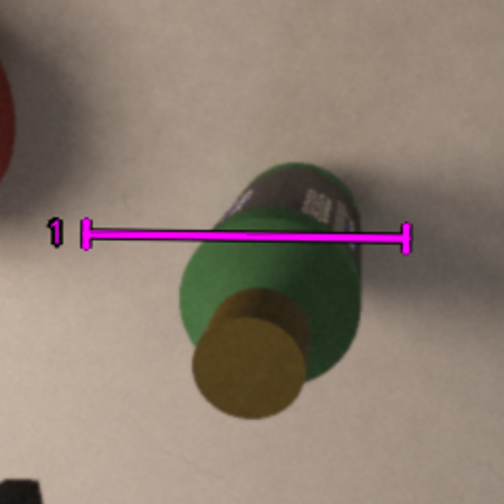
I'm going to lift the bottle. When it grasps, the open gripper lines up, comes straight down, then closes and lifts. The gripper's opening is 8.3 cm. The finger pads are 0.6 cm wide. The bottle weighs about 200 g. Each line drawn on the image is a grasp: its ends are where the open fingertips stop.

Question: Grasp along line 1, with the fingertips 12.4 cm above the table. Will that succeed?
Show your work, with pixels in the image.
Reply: Open fingertips: (86, 234) and (406, 238)
Way in: clear.
Between the pads: nothing. They close 1.1 cm to the side of it.
Answer: No.
